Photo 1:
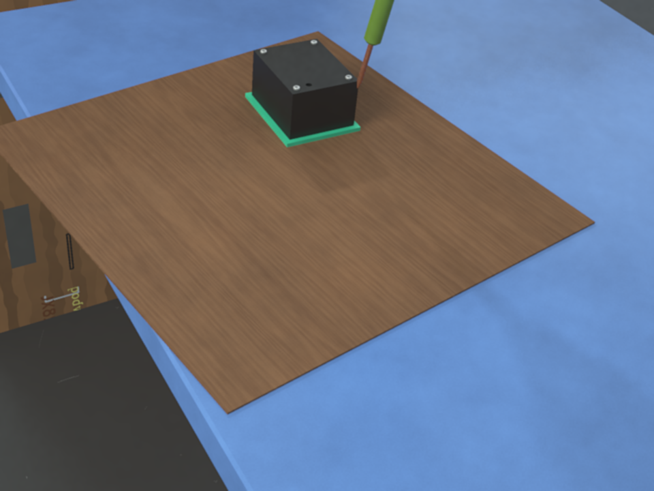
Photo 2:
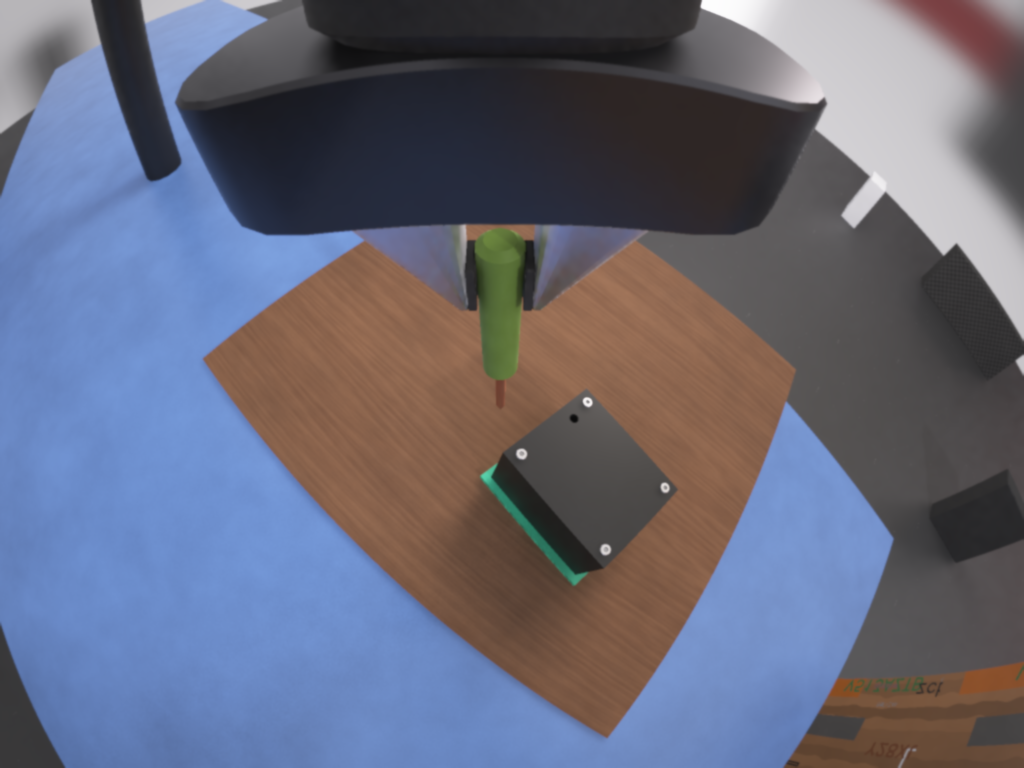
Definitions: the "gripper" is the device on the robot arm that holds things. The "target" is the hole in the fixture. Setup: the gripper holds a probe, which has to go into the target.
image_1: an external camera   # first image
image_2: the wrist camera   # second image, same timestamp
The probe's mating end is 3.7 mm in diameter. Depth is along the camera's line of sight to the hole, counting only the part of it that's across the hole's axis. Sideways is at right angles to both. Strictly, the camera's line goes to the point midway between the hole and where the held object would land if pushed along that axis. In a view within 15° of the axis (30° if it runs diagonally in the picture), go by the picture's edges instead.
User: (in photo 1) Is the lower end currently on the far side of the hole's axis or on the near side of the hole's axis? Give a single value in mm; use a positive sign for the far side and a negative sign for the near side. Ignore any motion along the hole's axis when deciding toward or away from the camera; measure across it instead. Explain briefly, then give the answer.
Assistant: Photo 1: lower end at [357, 88], hole at [308, 84]
Photo 2: lower end at [500, 409], hole at [574, 418]
Let g be the gap along the axis, d the offset away from photo 1's camera, and s the offset to the right in photo 1
s ≈ 33.6 mm
In photo 1 it looks 0.6 mm out along the axis: 0.86 g + 0.51 d - 0.01 s = 0.6
In photo 2 it looks -15.5 mm out along the axis: 0.51 g - 0.6 d - 0.62 s = -15.5
Solving: g = 4.2 mm, d = -5.3 mm
So: -5.3
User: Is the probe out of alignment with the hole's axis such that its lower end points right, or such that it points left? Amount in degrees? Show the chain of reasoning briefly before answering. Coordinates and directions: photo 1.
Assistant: Lower end at [357, 88]
50 mm back along its center line: [377, 23]
If it were straight, that would be at [365, 21]
The difference has a component of 12.3 px right
At about 1.53 px/mm, that's 12.3 / 1.53 = 8.0 mm
Its upper end leans asin(8.0 / 50) = 9° that way, so its lower end points left
So: left, 9°
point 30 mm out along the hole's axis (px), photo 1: [311, 46]
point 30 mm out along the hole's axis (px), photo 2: [597, 387]
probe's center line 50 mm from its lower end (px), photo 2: [500, 346]
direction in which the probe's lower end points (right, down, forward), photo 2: [-0.02, 0.45, 0.89]
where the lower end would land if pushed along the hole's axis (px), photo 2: [498, 413]
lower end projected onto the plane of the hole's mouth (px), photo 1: [356, 93]
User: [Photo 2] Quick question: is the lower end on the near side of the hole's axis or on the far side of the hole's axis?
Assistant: near side
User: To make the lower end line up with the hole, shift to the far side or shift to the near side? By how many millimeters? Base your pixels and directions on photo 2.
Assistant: far side, 16.2 mm
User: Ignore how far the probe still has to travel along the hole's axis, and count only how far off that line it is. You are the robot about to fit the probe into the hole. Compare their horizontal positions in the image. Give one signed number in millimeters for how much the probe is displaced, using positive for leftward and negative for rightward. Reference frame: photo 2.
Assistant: +29.9 mm
